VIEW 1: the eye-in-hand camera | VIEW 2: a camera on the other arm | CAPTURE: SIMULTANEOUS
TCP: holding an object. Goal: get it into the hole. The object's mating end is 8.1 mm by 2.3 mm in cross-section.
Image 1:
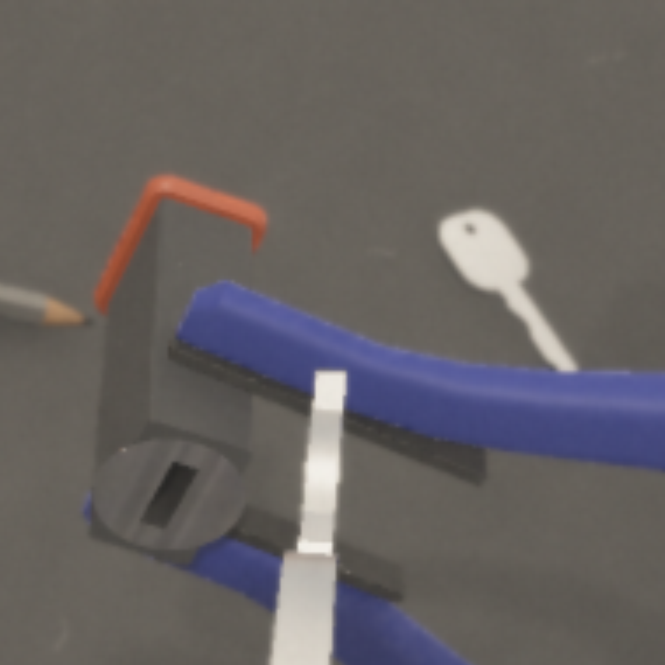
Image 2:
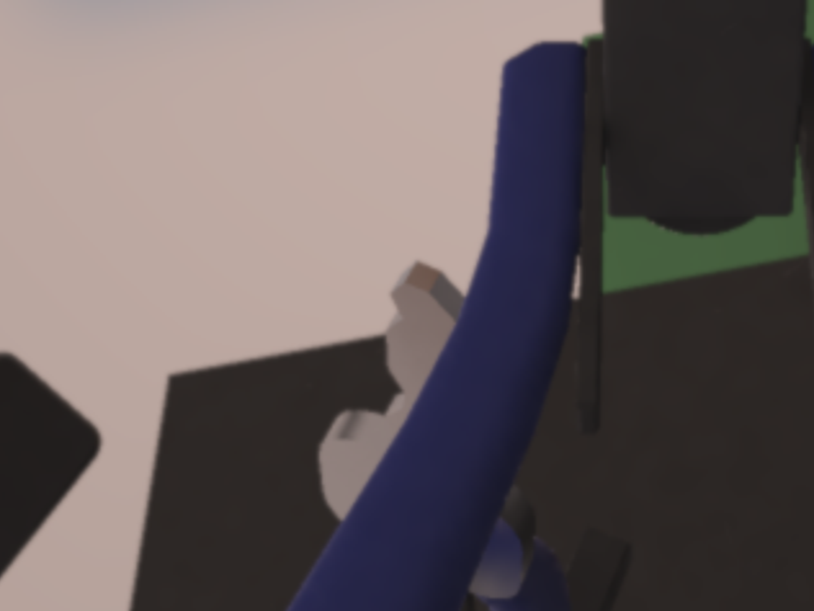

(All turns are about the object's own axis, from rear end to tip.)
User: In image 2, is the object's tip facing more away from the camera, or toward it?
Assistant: Toward
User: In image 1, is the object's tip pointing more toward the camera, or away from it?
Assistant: Away
